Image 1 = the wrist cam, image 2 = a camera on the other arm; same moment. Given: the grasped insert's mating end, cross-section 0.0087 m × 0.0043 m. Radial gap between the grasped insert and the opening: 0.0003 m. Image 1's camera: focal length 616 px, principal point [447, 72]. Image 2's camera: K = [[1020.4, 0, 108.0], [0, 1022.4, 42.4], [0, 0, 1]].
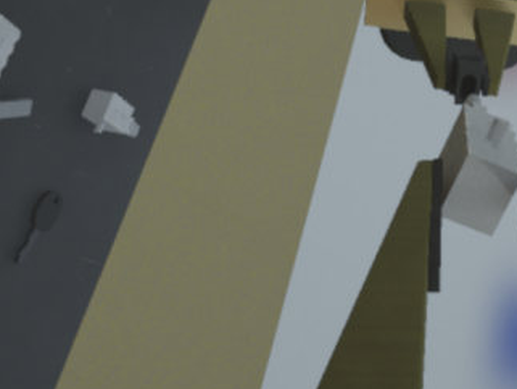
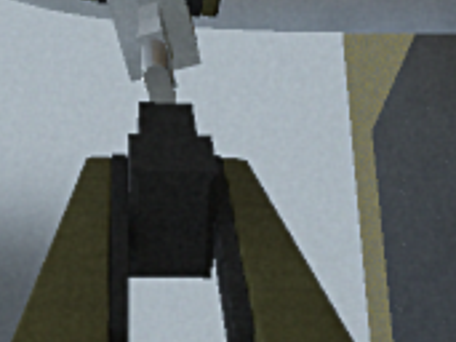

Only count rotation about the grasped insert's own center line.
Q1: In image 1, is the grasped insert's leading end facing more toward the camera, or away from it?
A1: away
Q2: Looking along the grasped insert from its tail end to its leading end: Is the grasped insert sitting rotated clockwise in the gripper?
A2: yes
